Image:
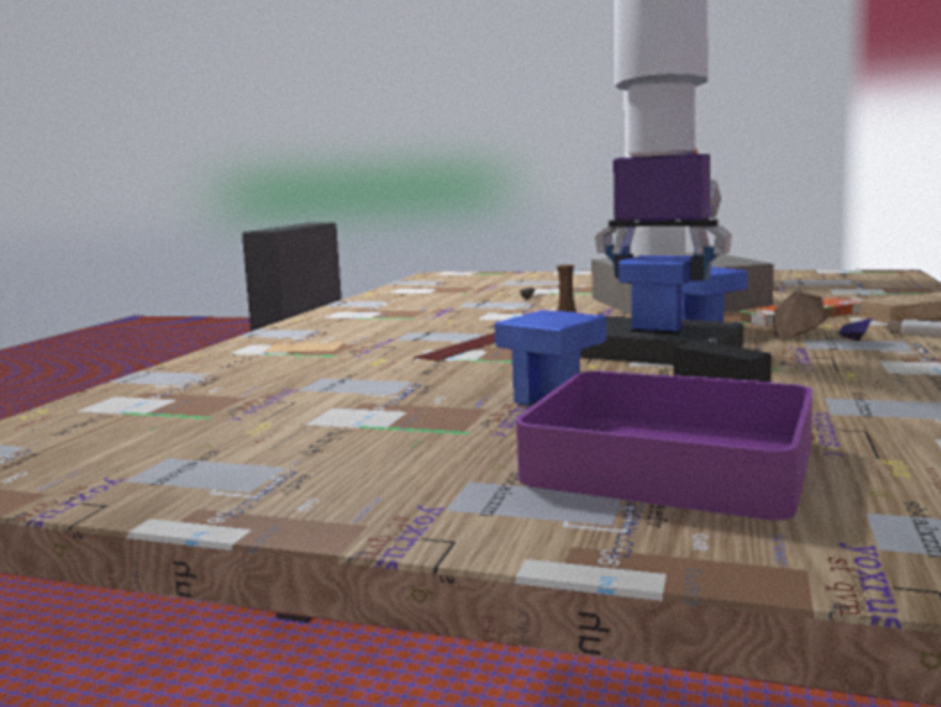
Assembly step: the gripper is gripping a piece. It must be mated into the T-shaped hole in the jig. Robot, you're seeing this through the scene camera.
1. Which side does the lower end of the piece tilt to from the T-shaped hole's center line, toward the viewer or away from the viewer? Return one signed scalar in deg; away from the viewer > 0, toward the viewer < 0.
0
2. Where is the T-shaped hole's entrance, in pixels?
(660, 328)
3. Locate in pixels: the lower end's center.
(661, 326)
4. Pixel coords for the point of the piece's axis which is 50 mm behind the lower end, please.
(660, 267)
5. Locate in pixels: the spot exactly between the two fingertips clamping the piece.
(661, 278)
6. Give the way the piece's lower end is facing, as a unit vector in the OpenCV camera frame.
[0.04, 0.99, 0.15]
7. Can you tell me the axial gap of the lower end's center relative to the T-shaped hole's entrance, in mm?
1.7 mm
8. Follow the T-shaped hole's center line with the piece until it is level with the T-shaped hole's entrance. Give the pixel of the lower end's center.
(661, 328)
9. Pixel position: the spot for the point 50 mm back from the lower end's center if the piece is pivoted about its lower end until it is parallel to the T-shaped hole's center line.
(660, 267)
